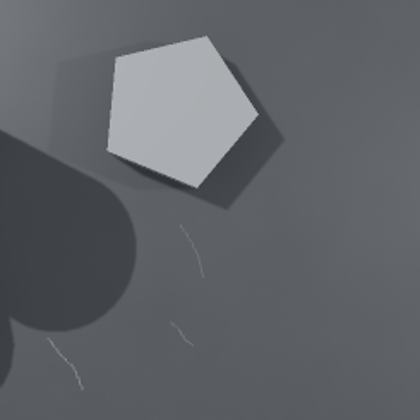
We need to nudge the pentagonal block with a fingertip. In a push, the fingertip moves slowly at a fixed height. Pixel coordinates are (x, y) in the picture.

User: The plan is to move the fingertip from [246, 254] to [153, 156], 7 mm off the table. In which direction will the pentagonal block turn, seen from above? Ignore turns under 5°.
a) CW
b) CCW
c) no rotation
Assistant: a
